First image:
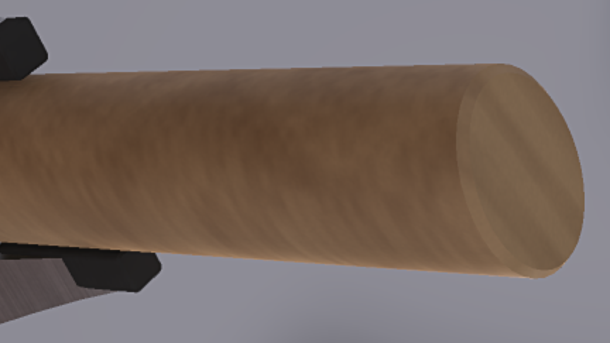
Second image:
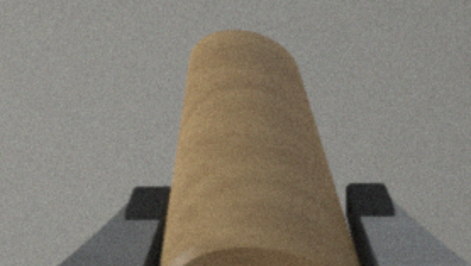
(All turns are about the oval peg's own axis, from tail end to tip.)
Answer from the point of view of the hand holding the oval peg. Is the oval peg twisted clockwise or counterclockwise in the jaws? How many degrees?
Clockwise, 20°
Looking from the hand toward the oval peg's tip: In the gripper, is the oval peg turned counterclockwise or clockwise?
Clockwise
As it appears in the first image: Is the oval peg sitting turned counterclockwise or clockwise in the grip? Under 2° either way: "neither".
Counterclockwise
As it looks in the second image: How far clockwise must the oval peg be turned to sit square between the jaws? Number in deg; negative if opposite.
-20
